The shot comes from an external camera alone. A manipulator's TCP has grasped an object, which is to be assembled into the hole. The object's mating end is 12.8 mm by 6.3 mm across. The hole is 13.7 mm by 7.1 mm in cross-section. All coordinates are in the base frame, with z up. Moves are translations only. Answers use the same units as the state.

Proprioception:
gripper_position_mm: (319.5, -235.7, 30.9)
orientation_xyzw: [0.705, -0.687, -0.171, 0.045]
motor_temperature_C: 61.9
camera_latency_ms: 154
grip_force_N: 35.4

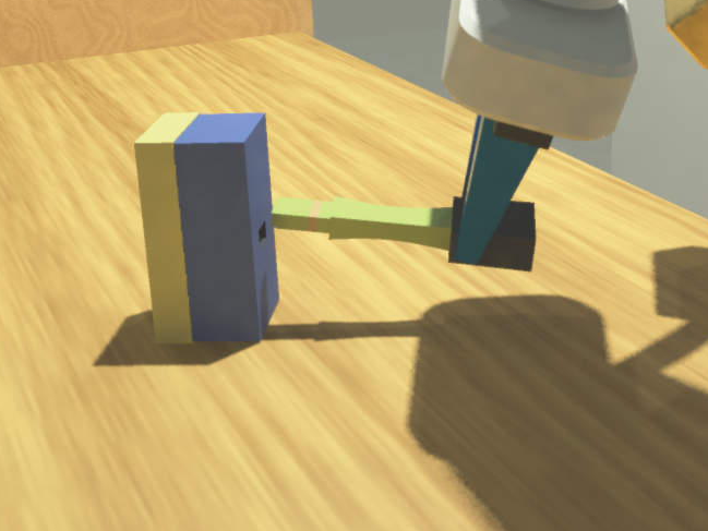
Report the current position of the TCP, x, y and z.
(319.5, -235.7, 30.9)
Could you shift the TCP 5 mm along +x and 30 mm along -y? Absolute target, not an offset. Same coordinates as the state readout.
(324.5, -265.7, 30.9)
